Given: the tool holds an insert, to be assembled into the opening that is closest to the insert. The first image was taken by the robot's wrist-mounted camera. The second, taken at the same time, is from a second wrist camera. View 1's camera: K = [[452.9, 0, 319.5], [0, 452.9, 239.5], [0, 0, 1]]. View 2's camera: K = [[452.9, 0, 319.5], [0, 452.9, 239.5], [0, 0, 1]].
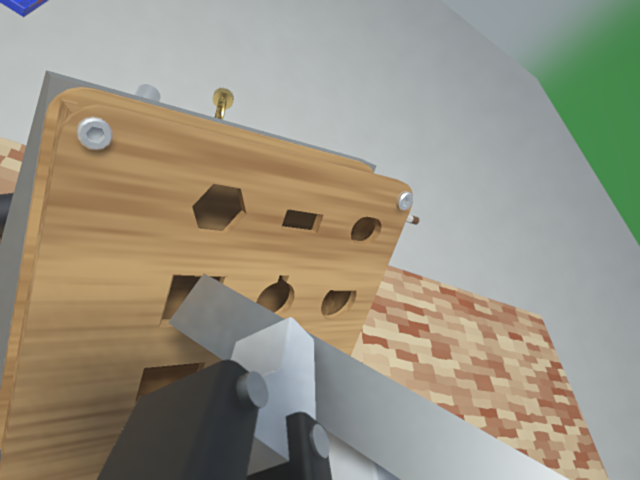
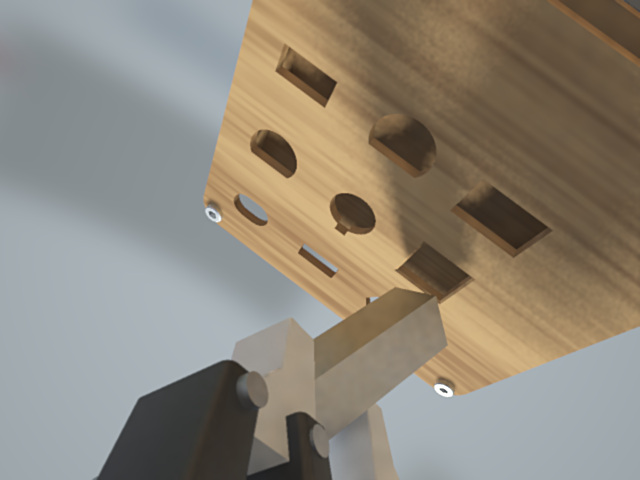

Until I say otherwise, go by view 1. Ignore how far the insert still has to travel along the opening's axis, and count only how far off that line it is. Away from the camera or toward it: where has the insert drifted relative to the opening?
Toward it
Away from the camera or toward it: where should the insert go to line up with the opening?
Away from it
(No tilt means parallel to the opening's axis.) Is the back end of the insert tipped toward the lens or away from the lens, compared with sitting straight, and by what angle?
Away from the lens, 12°
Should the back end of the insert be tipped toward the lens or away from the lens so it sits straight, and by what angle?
Toward the lens, 12°
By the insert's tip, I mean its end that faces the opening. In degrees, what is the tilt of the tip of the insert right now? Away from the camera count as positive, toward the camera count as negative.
-12°
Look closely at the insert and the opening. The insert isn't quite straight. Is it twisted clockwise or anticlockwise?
clockwise
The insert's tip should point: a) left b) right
b
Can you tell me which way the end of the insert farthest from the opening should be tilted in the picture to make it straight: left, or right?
Left
